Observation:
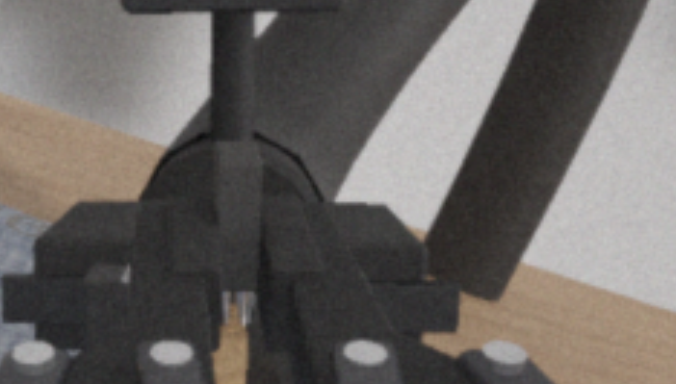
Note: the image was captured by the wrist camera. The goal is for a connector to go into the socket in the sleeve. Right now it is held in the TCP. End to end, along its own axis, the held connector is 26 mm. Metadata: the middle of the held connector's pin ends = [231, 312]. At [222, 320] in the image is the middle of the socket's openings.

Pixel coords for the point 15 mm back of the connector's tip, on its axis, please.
[235, 223]

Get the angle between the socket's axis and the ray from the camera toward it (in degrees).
63

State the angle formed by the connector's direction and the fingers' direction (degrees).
93

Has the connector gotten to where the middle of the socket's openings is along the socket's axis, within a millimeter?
yes

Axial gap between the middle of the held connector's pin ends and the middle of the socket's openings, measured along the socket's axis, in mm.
1 mm

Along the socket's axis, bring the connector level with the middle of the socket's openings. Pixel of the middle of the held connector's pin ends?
[231, 315]

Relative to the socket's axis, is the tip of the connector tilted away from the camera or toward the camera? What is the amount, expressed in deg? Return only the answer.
0 degrees

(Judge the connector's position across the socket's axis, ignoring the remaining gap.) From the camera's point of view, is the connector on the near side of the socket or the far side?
The far side.

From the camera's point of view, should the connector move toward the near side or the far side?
Toward the near side.
